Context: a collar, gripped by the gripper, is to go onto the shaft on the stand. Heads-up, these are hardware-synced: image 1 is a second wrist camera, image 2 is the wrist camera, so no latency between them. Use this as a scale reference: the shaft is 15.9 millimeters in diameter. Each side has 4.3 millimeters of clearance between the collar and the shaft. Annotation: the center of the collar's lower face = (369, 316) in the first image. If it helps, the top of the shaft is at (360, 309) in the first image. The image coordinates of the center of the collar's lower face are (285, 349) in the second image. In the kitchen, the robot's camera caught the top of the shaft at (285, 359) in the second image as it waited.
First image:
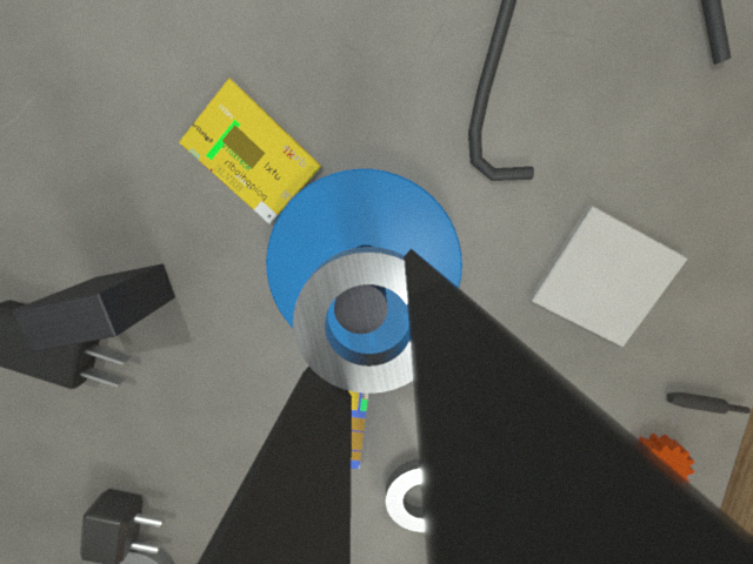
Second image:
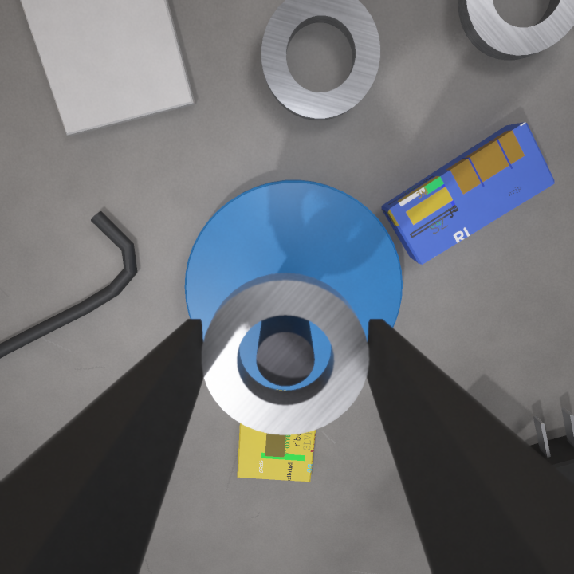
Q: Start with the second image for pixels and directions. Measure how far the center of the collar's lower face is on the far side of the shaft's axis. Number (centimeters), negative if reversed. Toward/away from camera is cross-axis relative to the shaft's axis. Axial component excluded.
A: -0.32
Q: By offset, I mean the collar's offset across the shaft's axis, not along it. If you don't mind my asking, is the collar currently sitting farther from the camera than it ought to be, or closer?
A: closer
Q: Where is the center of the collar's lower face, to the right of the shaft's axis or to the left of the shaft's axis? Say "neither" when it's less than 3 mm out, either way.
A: neither
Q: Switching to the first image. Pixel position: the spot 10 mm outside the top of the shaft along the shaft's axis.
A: (359, 321)
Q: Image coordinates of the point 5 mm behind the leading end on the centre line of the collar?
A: (369, 322)
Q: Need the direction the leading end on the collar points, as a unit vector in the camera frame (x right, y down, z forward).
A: [0.00, -0.28, 0.96]
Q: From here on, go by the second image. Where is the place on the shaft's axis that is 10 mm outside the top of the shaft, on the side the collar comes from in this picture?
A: (285, 376)
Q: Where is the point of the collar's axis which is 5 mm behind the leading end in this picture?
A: (285, 356)
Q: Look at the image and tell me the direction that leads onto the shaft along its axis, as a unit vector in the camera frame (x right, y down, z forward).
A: [0.00, -0.28, 0.96]
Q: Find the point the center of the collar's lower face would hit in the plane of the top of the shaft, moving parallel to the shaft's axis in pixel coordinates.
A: (285, 348)
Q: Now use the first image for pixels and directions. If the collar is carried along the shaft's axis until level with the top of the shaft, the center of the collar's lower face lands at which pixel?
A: (369, 315)
